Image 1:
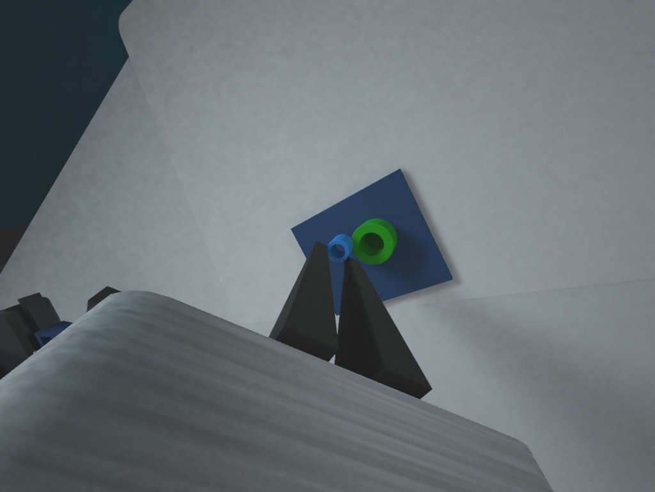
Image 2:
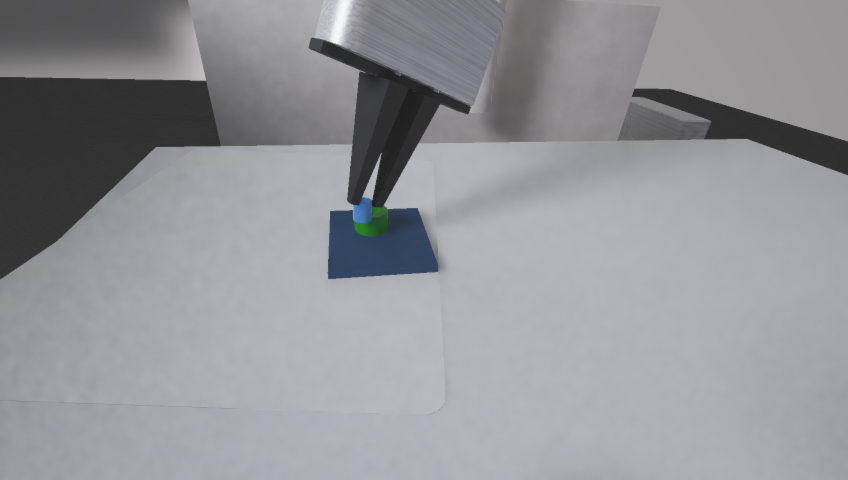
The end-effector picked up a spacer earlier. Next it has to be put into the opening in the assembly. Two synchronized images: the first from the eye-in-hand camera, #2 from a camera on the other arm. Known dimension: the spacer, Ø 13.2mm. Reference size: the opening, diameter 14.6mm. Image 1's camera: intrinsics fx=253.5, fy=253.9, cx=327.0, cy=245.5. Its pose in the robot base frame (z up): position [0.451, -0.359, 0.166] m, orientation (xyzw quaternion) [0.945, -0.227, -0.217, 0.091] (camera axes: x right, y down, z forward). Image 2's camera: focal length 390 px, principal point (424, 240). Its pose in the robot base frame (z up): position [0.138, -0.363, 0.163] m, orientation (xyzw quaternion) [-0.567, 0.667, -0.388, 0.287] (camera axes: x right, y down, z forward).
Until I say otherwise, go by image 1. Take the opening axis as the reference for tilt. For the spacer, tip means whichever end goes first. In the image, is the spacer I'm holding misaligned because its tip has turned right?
No
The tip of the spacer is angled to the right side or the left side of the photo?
It is angled to the left side.
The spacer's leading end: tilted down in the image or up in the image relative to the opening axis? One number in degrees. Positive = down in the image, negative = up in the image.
2
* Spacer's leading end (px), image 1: (342, 244)
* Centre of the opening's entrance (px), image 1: (371, 244)
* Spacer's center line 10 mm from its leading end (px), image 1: (339, 248)
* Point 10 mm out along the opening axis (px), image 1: (367, 249)
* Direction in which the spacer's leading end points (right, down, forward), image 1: [0.24, -0.26, 0.94]
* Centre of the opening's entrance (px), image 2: (371, 209)
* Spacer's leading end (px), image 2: (362, 219)
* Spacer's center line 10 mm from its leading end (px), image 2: (362, 206)
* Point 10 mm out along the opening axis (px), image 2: (370, 198)
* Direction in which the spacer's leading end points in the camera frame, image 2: [-0.08, 0.91, 0.41]
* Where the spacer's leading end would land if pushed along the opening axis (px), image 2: (362, 220)
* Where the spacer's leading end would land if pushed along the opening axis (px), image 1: (343, 244)
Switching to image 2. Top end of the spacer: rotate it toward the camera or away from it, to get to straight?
Toward
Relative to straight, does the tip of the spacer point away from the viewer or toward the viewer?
toward
